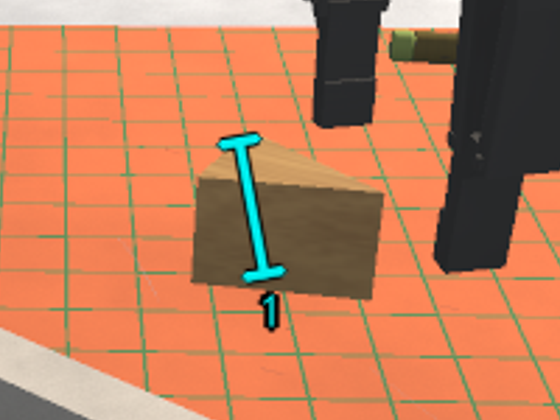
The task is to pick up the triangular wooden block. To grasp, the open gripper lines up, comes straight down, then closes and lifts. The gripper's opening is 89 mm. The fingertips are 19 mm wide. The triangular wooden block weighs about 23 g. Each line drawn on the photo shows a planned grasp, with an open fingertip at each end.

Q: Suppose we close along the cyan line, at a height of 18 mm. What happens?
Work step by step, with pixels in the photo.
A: Open fingertips: [264, 273] and [239, 141]
Way in: clear.
The fingers overlap it by 20 mm from their tips.
Width at the pads: 37 mm
Once gripped, the pads press on it head-on.
Weight: about 23 g
Center of mass: [270, 219], 8 mm horizontally from the middle of where it's gripped
The pads can hold that.
Answer: It's held firmly, and lifts cleanly.
